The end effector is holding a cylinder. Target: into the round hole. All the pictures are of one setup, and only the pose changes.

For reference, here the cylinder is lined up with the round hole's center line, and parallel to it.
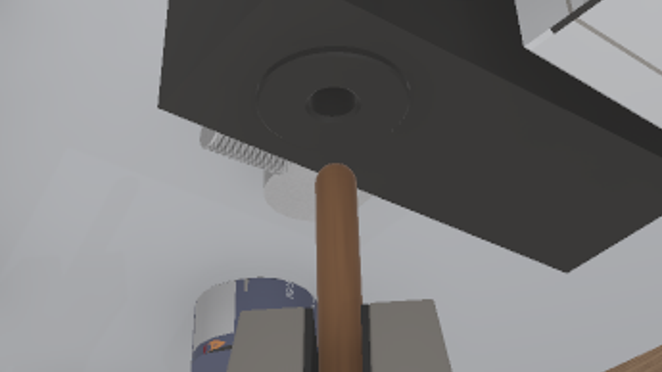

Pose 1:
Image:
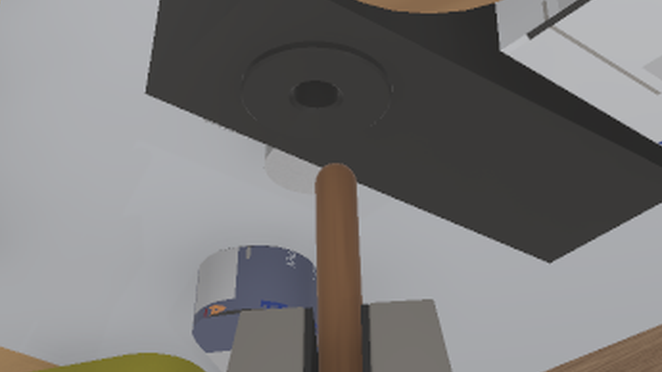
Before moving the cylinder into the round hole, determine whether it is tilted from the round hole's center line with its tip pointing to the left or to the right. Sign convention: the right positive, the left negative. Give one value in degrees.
-2
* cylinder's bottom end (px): (335, 167)
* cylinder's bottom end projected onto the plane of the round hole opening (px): (336, 88)

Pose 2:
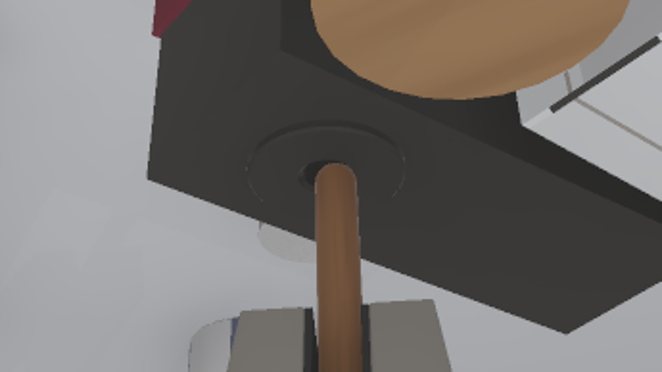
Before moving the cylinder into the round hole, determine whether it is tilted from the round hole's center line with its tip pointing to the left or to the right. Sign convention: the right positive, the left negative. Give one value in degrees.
0
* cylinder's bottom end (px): (335, 167)
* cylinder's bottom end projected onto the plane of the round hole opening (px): (335, 161)

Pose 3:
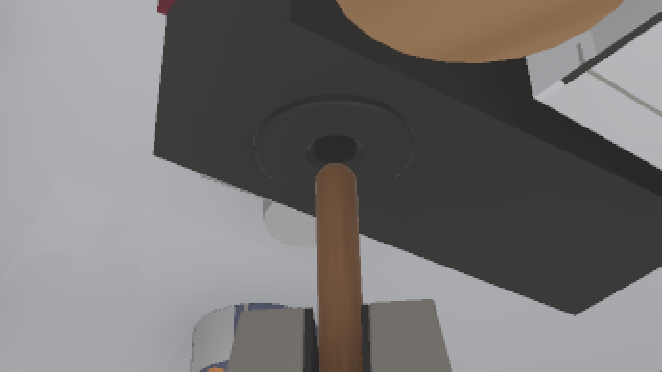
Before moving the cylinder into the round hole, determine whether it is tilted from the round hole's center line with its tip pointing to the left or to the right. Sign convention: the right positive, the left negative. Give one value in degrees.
0
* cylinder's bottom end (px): (335, 167)
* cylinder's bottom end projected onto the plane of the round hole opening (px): (334, 153)

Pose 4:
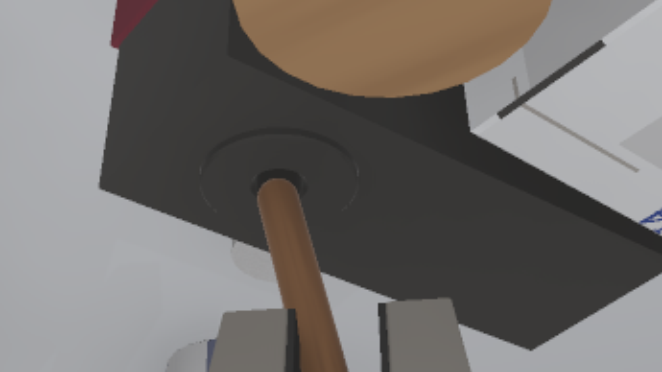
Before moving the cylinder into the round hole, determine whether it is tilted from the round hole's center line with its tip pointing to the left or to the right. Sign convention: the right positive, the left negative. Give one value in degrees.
-12
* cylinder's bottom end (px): (273, 183)
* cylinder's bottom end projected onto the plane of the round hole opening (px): (273, 181)

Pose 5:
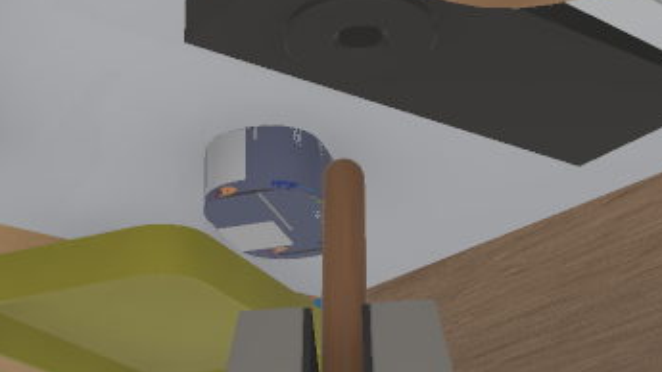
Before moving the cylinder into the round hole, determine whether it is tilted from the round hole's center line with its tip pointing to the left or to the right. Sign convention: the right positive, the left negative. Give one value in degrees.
2
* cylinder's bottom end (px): (343, 162)
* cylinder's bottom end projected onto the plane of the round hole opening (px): (338, 46)
